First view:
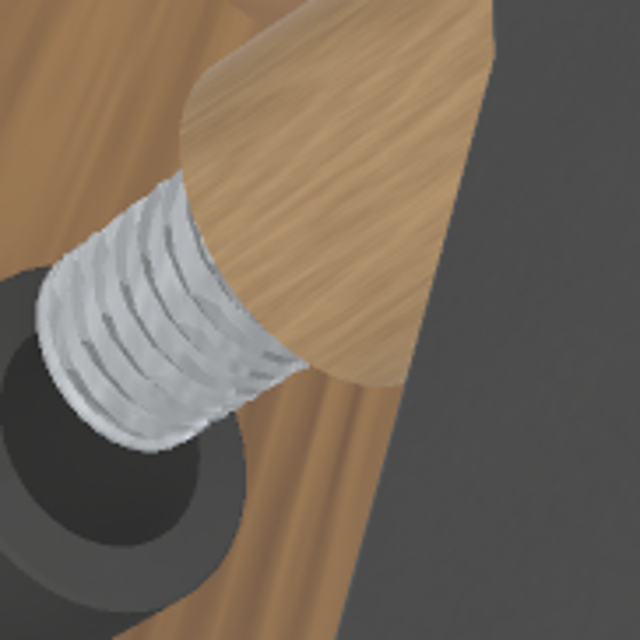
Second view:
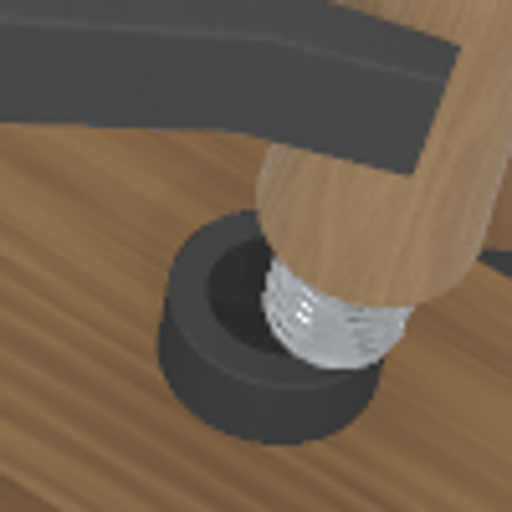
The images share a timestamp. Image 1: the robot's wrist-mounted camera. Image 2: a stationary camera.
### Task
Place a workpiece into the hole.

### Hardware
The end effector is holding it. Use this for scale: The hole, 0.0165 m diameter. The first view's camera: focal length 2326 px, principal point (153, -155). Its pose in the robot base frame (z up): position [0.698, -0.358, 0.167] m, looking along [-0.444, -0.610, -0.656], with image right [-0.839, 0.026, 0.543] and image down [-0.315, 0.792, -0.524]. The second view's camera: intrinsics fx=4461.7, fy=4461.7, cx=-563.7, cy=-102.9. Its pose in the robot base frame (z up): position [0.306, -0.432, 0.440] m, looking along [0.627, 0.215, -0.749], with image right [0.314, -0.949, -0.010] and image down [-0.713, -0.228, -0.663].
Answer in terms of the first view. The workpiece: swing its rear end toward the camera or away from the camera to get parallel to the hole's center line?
Toward
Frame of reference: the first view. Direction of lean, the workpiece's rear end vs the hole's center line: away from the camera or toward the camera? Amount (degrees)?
Away, 7 degrees
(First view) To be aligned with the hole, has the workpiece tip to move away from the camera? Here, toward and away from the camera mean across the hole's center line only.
No
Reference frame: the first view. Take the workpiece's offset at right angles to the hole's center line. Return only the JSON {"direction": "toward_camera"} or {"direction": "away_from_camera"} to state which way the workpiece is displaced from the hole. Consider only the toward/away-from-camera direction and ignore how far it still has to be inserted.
{"direction": "away_from_camera"}
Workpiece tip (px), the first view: (119, 350)
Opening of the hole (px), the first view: (101, 430)
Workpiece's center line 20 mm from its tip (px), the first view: (304, 225)
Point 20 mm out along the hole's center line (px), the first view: (266, 318)
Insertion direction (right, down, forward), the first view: [-0.54, 0.52, 0.66]
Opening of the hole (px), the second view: (281, 295)
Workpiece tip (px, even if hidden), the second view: (332, 310)
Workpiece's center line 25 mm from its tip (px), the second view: (375, 193)
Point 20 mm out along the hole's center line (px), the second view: (305, 185)
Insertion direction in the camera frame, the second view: [0.01, 0.66, 0.75]
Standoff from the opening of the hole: 1.0 mm
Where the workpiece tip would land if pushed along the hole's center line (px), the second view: (331, 315)
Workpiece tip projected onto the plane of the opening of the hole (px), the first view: (112, 355)
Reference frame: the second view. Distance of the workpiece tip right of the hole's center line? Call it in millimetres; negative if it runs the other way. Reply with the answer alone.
5.8
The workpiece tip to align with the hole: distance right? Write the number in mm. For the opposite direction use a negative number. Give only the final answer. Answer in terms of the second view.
-5.8
